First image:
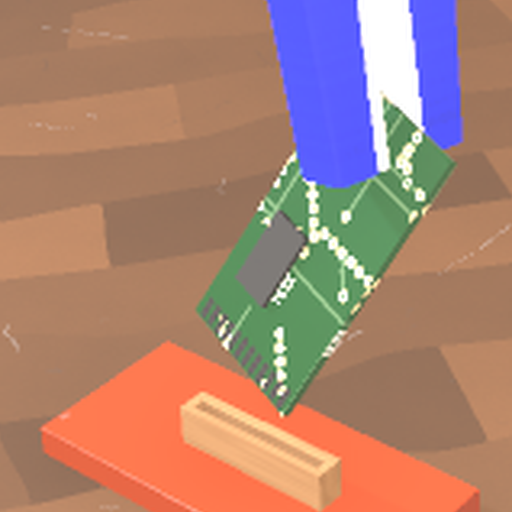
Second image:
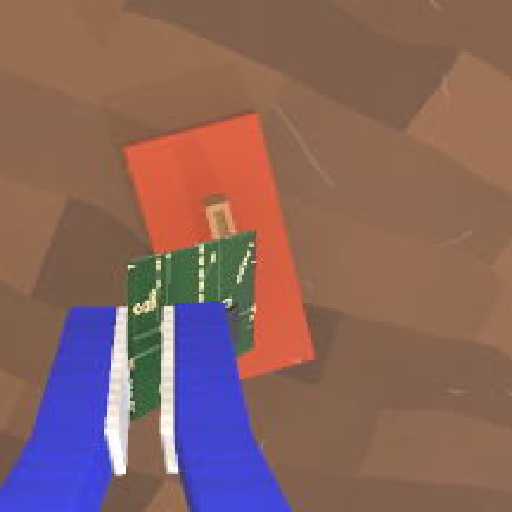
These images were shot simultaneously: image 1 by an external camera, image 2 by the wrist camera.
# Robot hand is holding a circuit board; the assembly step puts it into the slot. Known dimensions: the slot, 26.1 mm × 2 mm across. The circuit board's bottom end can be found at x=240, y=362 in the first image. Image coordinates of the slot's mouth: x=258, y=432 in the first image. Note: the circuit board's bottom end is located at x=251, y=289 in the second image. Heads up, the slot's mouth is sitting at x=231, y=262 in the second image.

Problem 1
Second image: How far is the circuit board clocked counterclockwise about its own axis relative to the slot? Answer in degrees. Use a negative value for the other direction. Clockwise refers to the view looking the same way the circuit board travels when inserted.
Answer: -13

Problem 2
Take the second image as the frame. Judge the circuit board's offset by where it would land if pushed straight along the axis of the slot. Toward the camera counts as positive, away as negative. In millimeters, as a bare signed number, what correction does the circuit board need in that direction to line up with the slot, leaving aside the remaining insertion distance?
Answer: 1.0

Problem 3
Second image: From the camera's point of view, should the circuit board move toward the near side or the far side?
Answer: Toward the near side.

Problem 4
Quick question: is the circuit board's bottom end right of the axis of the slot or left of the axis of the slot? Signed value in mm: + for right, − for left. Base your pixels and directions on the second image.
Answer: 2.3

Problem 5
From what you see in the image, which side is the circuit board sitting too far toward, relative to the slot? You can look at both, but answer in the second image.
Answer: The right

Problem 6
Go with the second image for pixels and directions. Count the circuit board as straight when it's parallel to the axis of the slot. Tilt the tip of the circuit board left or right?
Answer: Left

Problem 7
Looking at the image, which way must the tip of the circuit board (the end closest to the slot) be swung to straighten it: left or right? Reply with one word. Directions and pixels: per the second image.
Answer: left

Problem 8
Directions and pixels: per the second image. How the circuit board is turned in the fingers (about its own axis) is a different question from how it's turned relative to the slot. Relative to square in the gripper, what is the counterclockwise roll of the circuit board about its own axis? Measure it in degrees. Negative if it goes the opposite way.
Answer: -5

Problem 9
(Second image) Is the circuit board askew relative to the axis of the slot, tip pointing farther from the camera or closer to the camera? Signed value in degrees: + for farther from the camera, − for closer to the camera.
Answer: 24
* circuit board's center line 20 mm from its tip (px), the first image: x=305, y=261
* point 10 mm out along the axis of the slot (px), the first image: x=255, y=382
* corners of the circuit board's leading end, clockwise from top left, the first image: x=194, y=310, x=201, y=311, x=288, y=417, x=281, y=416
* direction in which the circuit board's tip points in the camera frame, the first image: [-0.50, 0.80, 0.33]
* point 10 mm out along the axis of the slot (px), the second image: x=237, y=280
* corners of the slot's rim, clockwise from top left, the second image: x=213, y=212, x=222, y=210, x=248, y=309, x=240, y=311
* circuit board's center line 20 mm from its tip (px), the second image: x=210, y=308
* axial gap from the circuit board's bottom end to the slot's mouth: 14.7 mm
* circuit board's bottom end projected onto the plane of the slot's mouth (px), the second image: x=242, y=263
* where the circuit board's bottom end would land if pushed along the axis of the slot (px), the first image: x=245, y=437

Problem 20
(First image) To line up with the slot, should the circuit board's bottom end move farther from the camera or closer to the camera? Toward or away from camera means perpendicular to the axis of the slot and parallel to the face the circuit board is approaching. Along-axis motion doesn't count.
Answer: farther

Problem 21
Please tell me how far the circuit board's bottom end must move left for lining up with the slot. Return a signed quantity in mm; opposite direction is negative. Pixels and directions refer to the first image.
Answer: -2.2

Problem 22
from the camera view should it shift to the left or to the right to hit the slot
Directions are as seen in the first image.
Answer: to the right
